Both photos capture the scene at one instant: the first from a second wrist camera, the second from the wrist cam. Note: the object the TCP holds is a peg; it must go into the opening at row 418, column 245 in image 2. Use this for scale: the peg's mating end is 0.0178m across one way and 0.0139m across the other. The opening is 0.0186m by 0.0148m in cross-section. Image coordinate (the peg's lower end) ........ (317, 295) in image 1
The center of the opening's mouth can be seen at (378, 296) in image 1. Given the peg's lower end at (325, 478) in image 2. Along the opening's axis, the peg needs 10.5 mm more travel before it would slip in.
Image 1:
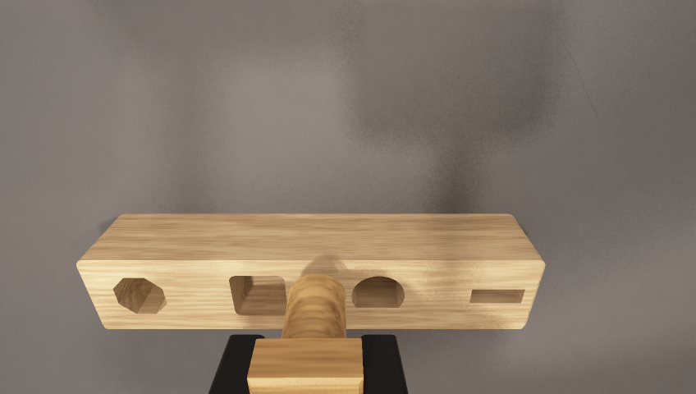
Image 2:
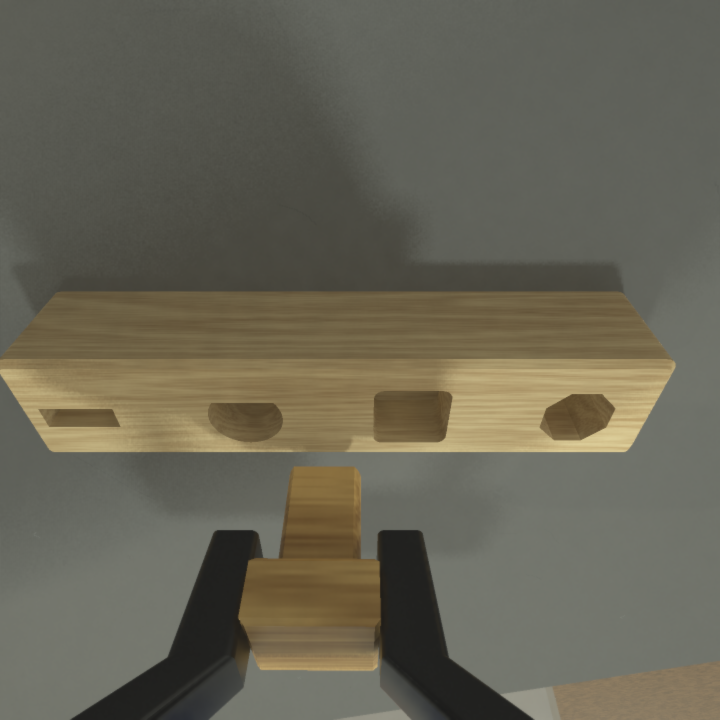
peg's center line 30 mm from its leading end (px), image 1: (310, 382)
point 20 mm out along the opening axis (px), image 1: (382, 343)
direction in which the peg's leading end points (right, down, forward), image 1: [-0.01, -0.50, 0.87]
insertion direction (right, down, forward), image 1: [0.00, -0.51, 0.86]
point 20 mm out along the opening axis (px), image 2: (229, 485)
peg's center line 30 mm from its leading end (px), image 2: (316, 603)
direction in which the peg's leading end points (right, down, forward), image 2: [0.01, -0.66, 0.75]
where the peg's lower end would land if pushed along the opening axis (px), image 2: (327, 445)
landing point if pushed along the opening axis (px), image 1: (319, 272)
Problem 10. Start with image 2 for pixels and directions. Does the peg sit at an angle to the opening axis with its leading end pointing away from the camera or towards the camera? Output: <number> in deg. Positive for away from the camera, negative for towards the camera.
-1
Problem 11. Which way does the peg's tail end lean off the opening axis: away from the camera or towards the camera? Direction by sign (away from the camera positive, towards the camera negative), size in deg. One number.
1
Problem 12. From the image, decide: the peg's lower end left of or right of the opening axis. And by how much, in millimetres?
right, 22 mm
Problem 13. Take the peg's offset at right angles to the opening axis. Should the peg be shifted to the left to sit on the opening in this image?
Yes
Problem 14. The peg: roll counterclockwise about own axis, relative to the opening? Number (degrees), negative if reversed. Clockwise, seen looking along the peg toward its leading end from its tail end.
0
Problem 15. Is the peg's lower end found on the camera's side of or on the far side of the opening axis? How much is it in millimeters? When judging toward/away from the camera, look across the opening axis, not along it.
far side, 7 mm
